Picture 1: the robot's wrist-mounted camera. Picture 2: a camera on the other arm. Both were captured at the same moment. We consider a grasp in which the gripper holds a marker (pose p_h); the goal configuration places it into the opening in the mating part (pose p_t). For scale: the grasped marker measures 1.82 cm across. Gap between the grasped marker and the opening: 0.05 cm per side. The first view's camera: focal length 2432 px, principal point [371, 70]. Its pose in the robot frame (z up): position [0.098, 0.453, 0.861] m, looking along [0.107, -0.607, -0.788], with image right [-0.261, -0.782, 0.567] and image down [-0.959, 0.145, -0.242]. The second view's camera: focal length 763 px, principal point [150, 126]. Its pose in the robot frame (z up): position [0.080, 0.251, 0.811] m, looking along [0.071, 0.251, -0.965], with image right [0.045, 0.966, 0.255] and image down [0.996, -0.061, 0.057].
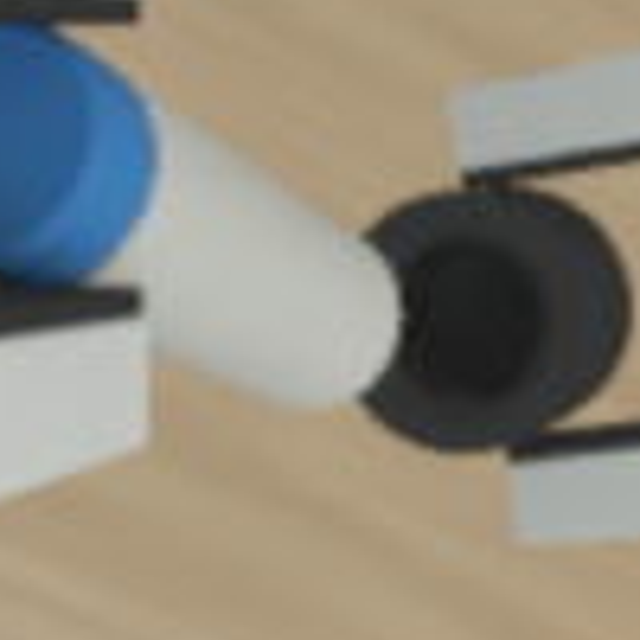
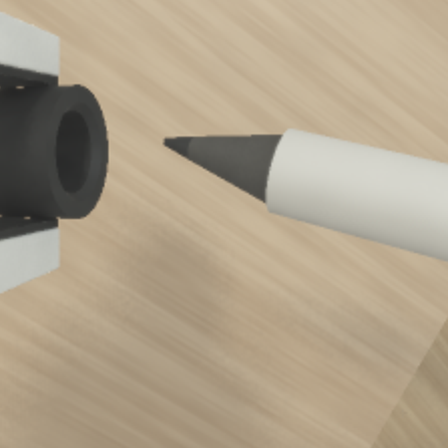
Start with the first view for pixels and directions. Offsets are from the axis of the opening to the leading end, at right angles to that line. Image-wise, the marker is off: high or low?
Low
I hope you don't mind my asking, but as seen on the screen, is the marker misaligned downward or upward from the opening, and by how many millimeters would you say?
Downward, 1.8 mm
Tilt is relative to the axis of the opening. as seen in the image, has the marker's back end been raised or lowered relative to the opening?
it's been raised.
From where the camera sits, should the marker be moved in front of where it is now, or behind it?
in front
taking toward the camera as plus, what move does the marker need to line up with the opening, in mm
+3.6 mm
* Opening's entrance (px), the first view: [458, 322]
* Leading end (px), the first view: [385, 360]
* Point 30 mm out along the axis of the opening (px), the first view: [384, 342]
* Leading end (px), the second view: [164, 141]
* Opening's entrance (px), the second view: [79, 151]
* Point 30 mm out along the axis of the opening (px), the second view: [204, 151]
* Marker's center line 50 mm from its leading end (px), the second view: [391, 198]
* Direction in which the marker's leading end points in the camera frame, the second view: [-0.89, -0.22, 0.41]
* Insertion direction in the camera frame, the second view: [-0.93, 0.01, 0.37]
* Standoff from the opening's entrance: 1.96 cm
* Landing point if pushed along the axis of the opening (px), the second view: [86, 142]
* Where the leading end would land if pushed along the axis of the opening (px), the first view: [433, 345]
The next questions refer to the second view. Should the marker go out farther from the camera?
No
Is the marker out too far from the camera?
Yes
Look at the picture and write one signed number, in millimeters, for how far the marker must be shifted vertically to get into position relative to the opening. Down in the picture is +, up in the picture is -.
+2.2 mm
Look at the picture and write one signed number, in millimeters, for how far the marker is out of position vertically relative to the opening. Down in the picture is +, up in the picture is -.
-2.2 mm
